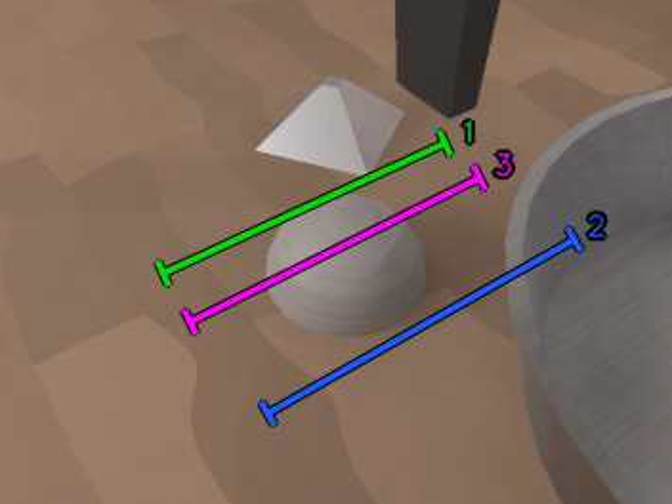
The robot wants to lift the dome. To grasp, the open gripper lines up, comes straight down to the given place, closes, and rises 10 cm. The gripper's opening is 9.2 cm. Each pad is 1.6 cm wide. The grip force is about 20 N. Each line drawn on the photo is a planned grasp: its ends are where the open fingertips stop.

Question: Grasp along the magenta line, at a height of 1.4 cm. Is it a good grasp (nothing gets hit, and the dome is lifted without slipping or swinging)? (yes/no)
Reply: no
